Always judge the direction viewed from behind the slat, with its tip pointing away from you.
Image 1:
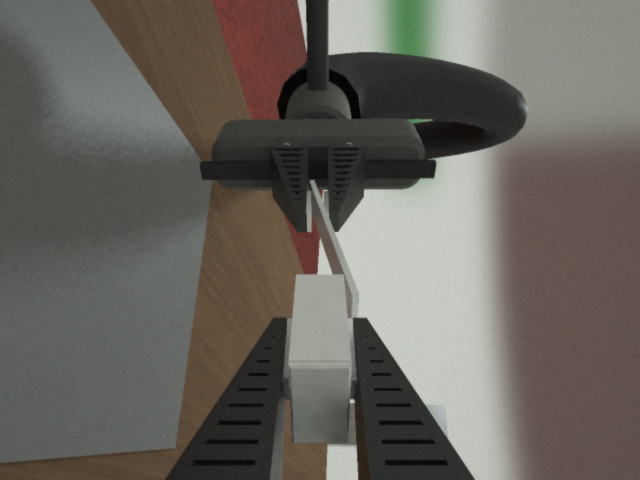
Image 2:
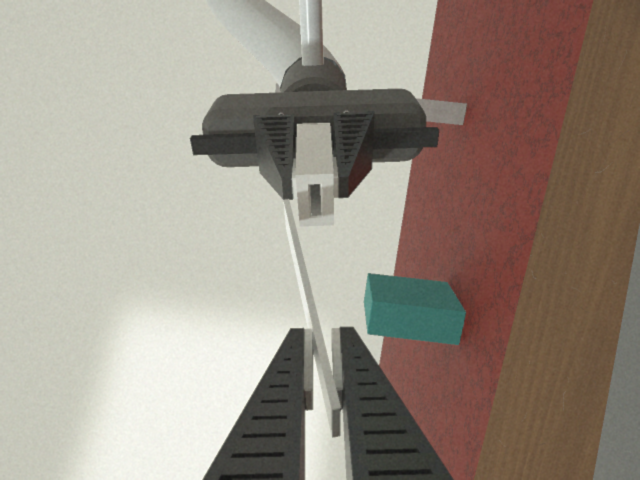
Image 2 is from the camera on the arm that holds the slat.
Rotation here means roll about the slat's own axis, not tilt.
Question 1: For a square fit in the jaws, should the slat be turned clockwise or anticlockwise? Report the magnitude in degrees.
0 degrees
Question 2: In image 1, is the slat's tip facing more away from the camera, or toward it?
Toward
